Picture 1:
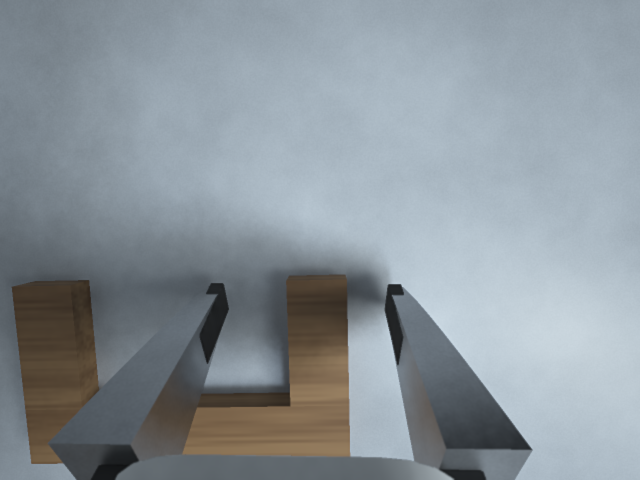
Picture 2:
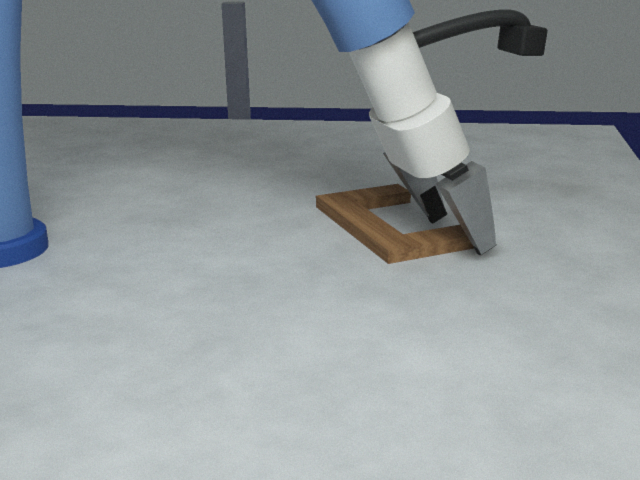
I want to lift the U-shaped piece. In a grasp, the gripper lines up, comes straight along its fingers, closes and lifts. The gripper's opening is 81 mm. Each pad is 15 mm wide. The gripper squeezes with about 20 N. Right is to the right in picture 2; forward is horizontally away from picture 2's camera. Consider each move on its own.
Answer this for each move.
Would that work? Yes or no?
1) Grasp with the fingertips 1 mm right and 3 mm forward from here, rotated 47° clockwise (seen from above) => No
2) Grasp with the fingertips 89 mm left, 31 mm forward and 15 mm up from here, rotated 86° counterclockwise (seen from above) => No
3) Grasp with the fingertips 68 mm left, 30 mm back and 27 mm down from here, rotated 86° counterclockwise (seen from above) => No
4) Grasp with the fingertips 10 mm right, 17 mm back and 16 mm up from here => No
